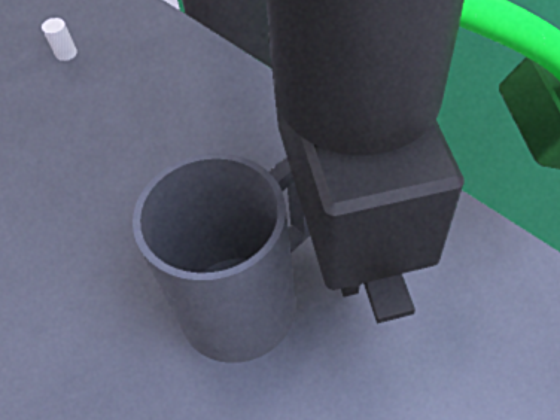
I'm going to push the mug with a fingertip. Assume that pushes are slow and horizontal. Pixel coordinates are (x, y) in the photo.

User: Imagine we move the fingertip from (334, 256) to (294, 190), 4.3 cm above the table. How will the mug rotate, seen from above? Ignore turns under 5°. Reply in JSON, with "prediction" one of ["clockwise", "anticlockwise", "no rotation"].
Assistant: {"prediction": "anticlockwise"}
